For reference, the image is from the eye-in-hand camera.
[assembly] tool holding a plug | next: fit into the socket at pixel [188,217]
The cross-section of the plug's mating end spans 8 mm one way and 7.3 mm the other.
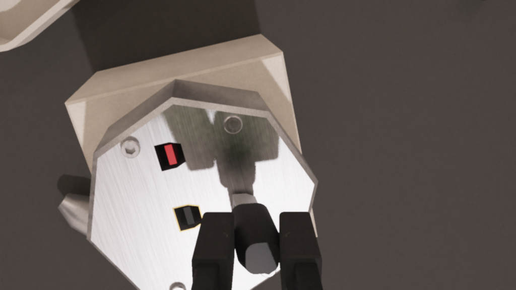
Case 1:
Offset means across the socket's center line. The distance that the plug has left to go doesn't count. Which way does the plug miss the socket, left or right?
right
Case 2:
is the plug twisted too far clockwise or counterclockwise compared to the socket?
clockwise
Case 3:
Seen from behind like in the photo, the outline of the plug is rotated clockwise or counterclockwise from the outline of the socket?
clockwise
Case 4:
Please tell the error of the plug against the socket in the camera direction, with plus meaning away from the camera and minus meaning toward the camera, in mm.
-2.9 mm
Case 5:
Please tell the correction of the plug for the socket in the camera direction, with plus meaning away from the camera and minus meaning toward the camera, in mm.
+2.9 mm
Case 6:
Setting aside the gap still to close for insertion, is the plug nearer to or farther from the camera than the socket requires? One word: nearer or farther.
nearer
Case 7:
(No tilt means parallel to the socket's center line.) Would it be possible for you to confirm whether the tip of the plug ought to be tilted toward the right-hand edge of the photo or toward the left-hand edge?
It ought to be tilted toward the right-hand edge.
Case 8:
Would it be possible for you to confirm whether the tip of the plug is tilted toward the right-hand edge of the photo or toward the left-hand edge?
It is tilted toward the left-hand edge.
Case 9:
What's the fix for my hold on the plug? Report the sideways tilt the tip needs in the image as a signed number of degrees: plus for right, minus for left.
2.3°
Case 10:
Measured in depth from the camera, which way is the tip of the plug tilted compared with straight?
Away from the camera
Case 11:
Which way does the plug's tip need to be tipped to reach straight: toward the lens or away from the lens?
Toward the lens, by 3.4°.
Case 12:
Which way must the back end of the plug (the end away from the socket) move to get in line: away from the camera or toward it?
Away from the camera
